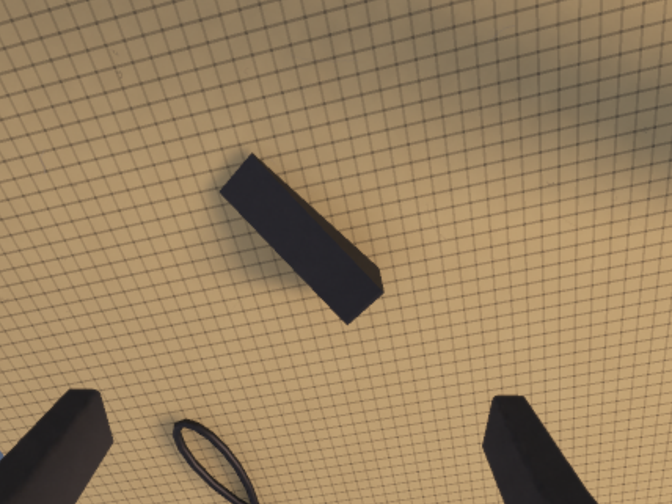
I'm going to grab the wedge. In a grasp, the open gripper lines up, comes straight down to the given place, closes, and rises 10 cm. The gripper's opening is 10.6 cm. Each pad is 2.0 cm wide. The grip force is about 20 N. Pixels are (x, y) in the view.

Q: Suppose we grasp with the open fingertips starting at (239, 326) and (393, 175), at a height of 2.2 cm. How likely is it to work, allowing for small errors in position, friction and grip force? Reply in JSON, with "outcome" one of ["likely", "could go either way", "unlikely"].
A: {"outcome": "could go either way"}
